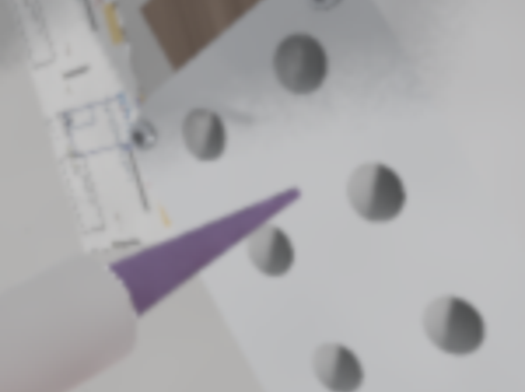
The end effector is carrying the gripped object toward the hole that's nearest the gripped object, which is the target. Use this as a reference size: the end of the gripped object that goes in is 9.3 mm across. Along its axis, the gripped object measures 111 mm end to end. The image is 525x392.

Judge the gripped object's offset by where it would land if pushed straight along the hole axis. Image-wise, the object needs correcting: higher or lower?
Lower

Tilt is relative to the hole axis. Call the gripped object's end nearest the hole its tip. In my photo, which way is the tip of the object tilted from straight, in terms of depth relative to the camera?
Toward the camera

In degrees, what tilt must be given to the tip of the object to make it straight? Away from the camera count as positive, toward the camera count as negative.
+3°

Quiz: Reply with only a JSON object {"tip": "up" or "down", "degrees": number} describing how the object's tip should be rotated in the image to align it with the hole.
{"tip": "down", "degrees": 3}

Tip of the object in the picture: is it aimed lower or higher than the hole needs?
higher

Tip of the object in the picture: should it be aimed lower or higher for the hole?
lower
